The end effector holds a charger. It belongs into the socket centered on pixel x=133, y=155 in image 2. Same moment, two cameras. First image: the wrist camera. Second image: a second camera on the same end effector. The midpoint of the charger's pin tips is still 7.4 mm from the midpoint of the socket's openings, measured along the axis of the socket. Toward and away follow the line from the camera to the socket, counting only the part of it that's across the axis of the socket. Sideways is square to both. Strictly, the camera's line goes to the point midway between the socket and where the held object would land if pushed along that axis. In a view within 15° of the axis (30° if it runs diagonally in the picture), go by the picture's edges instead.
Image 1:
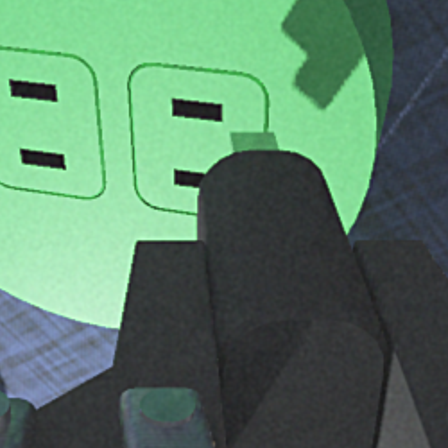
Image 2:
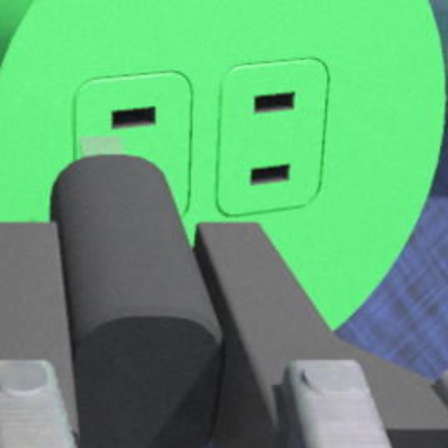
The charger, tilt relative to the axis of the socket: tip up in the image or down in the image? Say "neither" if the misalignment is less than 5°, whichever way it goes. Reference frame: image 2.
Up
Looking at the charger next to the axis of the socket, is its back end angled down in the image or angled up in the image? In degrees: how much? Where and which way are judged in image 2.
18° down
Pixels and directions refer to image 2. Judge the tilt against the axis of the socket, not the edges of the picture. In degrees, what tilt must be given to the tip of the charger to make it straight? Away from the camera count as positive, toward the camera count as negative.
-9°
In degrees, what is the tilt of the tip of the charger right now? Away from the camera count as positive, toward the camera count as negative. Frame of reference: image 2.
+9°
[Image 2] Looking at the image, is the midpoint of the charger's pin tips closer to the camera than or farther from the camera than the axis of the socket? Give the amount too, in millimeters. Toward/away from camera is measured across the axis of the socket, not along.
8 mm closer
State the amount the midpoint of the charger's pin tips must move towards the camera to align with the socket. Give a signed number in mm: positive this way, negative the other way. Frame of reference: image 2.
-8
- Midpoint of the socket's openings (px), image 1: [197, 146]
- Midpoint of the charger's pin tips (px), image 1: [248, 176]
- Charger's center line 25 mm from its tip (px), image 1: [266, 258]
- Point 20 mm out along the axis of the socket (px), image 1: [161, 223]
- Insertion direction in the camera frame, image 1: [0.29, -0.66, 0.69]
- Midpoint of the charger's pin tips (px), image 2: [97, 177]
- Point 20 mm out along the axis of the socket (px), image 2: [190, 182]
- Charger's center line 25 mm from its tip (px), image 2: [113, 254]
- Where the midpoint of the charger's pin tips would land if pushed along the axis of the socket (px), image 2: [79, 167]
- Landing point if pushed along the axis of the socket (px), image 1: [259, 149]
